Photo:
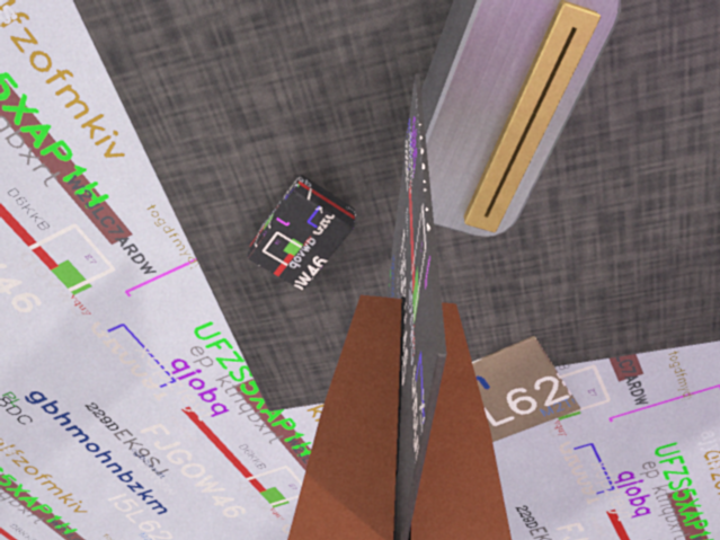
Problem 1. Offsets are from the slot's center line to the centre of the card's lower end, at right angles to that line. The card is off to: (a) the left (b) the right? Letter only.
a
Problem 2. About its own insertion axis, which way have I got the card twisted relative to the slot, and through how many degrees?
Counterclockwise, through 12 degrees.
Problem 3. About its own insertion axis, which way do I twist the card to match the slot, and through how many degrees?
Clockwise, through 12 degrees.
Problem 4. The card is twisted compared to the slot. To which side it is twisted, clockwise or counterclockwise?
Counterclockwise
